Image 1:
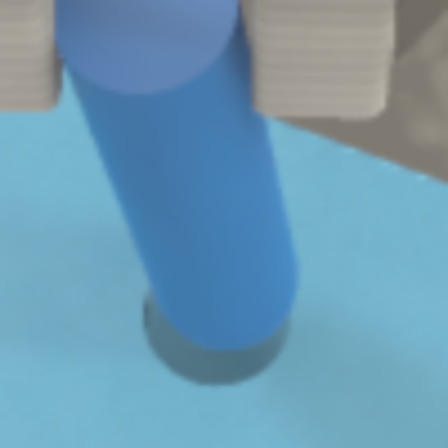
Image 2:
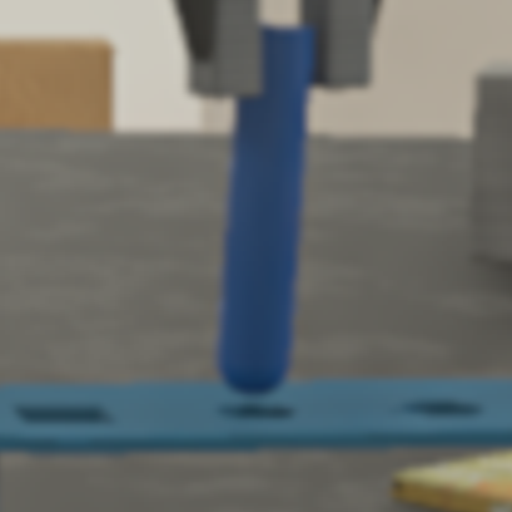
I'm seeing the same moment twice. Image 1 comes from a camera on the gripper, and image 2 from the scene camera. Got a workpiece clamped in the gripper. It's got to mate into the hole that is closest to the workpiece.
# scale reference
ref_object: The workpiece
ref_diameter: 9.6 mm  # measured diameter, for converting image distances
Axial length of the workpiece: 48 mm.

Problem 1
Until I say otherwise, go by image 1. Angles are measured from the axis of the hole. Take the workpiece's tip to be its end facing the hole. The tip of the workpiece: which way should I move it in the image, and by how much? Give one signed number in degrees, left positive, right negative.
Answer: 3°
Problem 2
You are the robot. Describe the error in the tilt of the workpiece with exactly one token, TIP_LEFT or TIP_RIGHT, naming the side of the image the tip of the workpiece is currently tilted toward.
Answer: TIP_RIGHT
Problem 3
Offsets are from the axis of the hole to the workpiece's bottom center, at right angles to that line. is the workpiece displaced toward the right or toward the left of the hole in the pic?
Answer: toward the right
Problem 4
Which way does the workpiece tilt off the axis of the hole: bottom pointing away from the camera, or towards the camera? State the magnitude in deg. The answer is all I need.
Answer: 0 degrees
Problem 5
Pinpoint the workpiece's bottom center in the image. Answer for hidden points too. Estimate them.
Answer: (232, 298)
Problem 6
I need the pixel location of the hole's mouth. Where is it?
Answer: (217, 314)
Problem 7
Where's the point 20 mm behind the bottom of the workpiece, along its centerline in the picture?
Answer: (201, 195)
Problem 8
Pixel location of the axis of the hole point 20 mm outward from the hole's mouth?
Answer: (202, 214)
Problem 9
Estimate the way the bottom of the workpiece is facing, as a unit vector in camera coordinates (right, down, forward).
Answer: [0.10, 0.27, 0.96]
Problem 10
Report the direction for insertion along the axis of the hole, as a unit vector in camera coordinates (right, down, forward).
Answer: [0.04, 0.27, 0.96]
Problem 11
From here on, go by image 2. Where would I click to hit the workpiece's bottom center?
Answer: (251, 395)
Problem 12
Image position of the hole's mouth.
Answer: (255, 411)
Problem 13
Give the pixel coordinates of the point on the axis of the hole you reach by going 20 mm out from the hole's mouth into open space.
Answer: (259, 257)
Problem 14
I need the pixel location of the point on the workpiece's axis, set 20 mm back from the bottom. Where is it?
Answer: (261, 240)
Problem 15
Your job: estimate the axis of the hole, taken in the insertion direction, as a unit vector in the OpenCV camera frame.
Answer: [-0.03, 1.00, 0.05]
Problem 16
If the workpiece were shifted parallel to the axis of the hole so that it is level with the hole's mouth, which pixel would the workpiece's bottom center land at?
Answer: (250, 412)
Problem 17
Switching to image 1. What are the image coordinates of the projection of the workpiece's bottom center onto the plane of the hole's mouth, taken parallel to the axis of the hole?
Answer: (233, 308)
